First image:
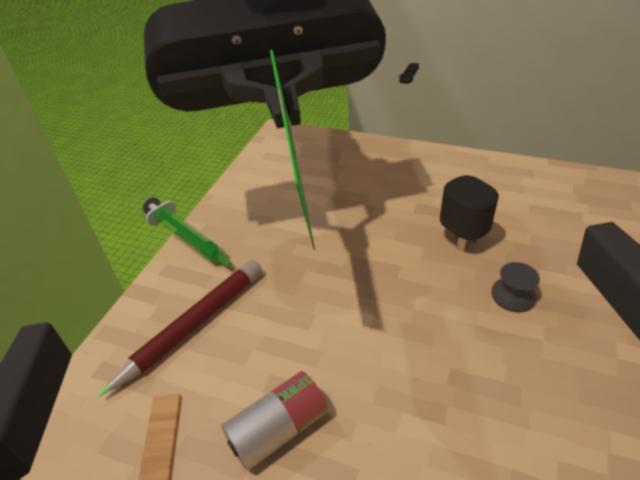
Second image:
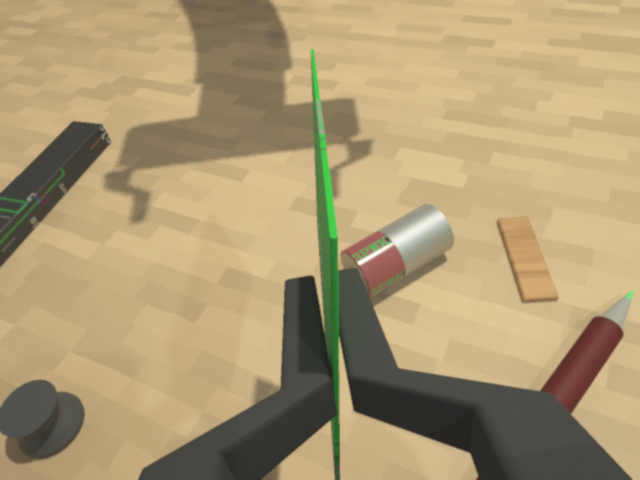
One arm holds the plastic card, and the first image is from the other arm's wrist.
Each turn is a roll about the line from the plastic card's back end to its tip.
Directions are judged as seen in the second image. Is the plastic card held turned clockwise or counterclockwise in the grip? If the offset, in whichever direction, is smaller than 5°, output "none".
Clockwise

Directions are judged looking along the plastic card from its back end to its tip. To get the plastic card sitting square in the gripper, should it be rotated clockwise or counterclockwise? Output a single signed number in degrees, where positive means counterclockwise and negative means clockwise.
6

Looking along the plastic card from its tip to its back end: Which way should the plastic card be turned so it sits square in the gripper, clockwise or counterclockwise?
Clockwise
